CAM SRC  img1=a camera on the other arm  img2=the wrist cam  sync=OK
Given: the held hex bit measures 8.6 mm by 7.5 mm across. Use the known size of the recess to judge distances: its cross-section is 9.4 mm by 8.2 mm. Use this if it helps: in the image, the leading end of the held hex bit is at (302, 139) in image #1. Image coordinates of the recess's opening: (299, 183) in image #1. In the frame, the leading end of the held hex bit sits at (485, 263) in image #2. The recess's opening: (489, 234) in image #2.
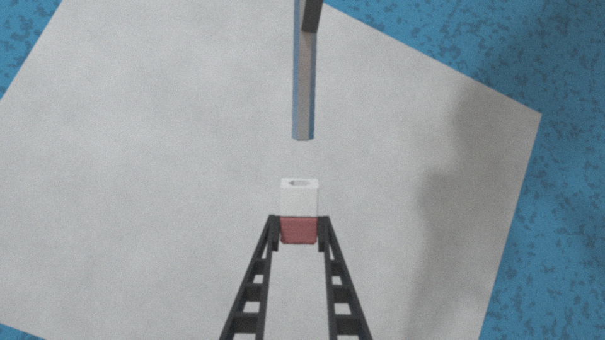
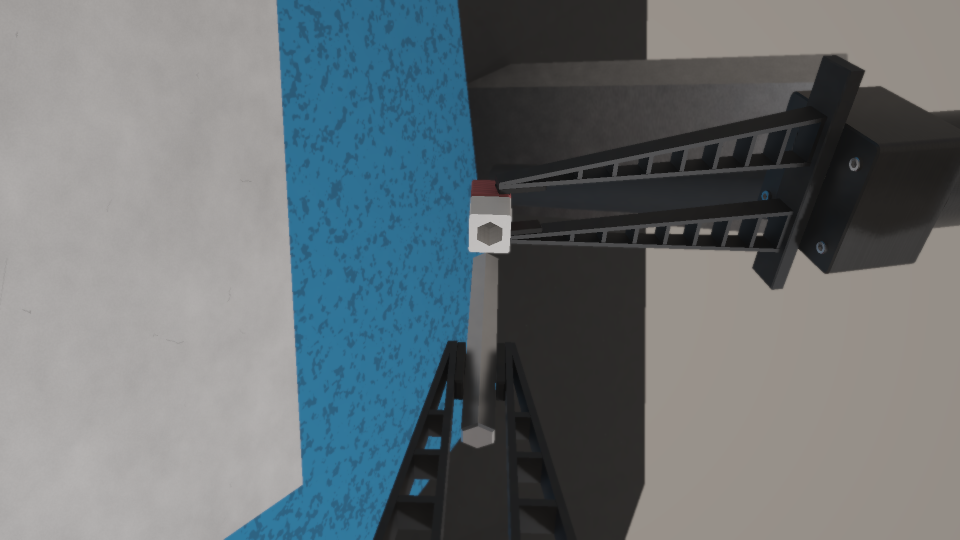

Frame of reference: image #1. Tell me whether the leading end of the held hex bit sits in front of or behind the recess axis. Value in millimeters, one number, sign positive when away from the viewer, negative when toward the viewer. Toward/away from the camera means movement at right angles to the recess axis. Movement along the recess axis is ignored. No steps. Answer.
+1.0
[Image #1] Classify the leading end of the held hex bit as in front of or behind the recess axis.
behind
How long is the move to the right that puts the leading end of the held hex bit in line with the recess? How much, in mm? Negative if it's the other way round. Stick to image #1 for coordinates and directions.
-0.9
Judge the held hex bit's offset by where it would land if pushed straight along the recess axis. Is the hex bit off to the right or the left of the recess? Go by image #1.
It's off to the right.
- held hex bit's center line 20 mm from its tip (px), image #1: (304, 87)
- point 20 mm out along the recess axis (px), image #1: (300, 133)
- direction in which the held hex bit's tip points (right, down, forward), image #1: [-0.02, 0.97, 0.24]
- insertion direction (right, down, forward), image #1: [-0.02, 0.97, 0.25]
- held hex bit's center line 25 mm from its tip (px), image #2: (483, 317)
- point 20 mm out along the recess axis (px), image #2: (488, 270)
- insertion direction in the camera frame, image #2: [0.03, -0.60, 0.80]
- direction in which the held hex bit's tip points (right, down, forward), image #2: [0.03, -0.60, 0.80]
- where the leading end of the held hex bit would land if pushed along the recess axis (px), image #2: (486, 231)
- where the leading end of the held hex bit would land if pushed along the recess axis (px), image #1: (301, 182)
